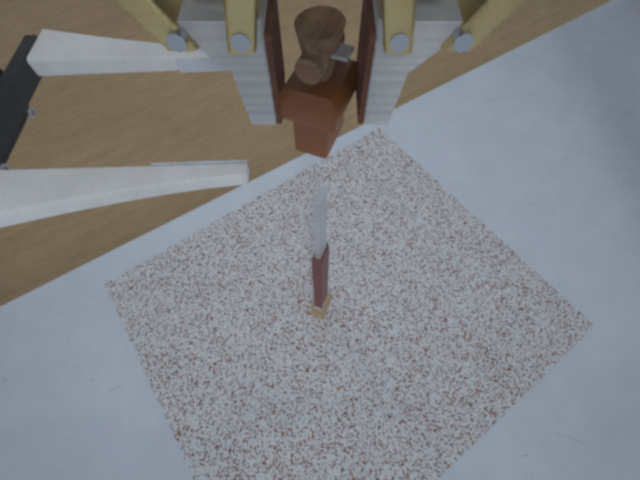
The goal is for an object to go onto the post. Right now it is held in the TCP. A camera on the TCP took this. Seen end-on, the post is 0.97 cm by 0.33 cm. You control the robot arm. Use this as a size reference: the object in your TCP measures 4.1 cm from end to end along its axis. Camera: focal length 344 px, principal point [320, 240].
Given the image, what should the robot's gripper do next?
It's lined up and straight, so guide it straight on.

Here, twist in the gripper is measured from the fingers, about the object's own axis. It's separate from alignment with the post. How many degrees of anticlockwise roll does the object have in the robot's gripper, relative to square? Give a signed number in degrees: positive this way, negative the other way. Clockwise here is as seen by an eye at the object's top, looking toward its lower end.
-22

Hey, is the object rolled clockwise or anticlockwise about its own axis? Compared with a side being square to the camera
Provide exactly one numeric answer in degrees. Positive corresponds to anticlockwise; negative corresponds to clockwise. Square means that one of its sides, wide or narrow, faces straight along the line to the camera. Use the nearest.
-22

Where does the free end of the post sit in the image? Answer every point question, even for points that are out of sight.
[320, 196]

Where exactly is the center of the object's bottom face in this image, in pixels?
[320, 136]

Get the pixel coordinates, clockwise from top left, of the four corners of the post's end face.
[320, 187], [327, 189], [319, 206], [312, 203]

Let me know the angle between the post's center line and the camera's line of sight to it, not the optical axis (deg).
34°

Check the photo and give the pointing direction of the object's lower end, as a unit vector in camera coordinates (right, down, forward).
[0.00, 0.45, 0.89]

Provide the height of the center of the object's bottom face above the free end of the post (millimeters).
39 mm

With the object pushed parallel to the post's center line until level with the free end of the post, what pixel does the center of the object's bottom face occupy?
[320, 196]

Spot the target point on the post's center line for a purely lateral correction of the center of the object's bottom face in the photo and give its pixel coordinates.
[319, 136]
